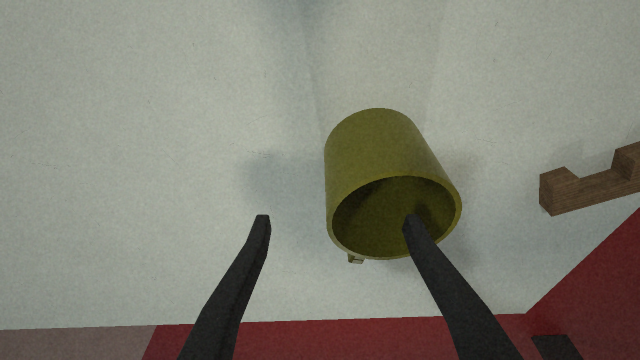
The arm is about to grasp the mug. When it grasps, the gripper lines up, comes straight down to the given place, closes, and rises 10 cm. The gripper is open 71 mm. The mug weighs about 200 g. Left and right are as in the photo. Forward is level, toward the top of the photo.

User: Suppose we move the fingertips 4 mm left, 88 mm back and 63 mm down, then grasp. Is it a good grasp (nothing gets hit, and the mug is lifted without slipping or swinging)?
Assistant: No

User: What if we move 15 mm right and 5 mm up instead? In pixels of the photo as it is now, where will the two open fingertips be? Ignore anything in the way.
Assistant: (299, 230) and (436, 230)

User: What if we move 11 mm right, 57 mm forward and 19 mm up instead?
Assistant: (274, 155) and (489, 154)
